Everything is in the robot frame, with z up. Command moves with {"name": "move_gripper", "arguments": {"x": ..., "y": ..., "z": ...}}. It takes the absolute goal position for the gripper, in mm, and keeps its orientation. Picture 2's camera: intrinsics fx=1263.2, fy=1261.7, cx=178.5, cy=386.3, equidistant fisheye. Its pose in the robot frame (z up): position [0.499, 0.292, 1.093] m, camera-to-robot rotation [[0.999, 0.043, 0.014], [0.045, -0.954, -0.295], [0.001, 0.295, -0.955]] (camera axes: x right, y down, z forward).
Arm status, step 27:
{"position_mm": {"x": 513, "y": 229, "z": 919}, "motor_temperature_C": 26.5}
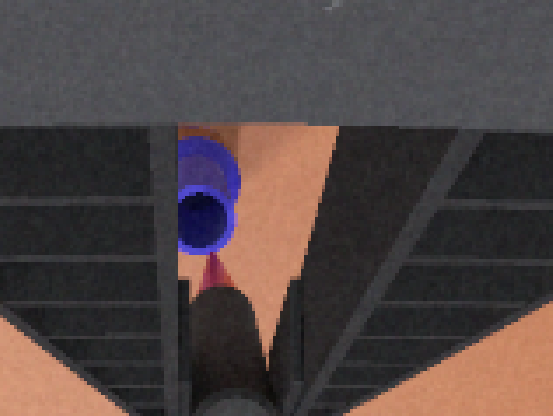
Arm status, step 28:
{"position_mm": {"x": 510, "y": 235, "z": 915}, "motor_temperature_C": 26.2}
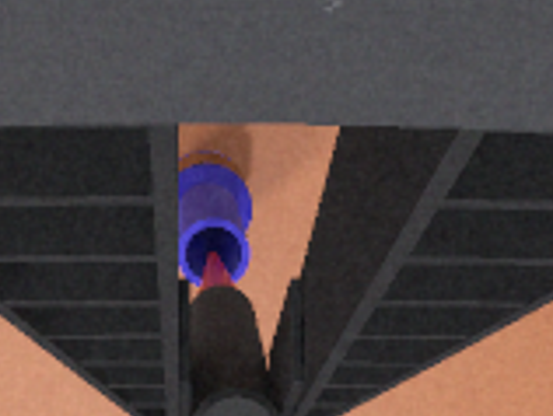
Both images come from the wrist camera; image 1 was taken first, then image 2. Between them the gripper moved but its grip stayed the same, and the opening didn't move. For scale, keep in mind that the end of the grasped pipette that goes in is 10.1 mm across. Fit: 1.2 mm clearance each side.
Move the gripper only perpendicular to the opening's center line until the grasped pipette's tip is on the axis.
{"name": "move_gripper", "arguments": {"x": 510, "y": 235, "z": 915}}

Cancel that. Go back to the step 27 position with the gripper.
{"name": "move_gripper", "arguments": {"x": 513, "y": 229, "z": 919}}
